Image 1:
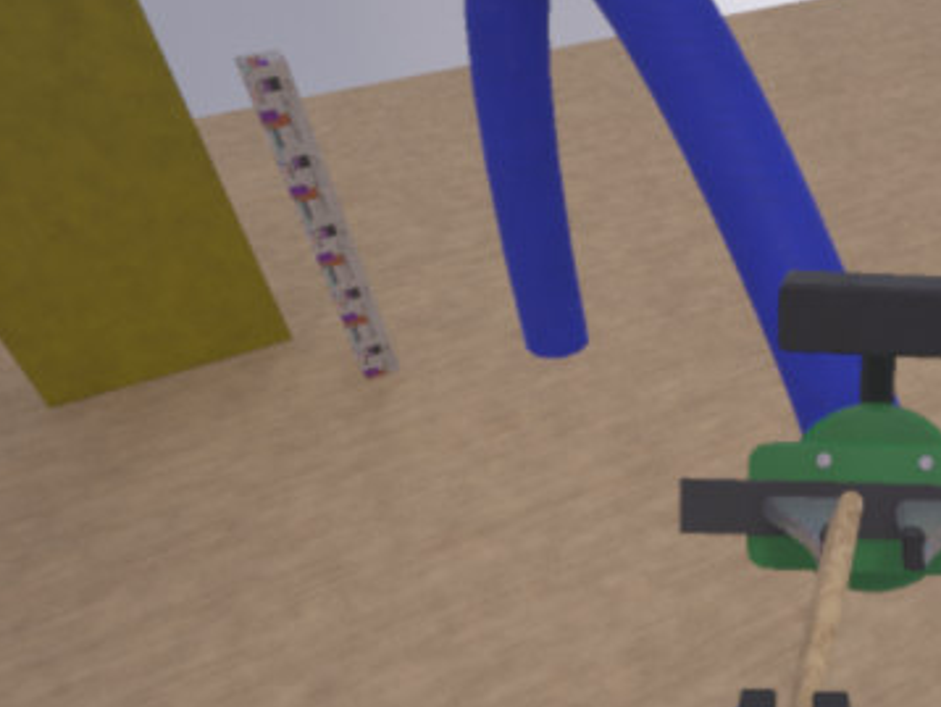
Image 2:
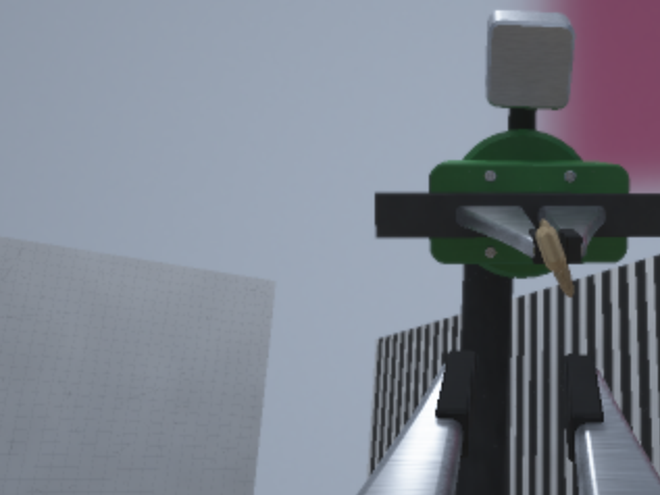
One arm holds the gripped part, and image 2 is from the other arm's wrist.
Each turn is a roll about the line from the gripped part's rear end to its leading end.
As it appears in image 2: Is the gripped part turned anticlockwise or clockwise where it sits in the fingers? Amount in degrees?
Anticlockwise, 20 degrees

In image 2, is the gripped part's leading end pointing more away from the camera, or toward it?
Toward

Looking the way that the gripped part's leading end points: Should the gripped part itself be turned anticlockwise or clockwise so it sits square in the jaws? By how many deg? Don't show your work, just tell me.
Anticlockwise, 20 degrees

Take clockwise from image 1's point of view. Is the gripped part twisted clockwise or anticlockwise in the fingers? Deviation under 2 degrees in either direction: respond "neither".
Clockwise
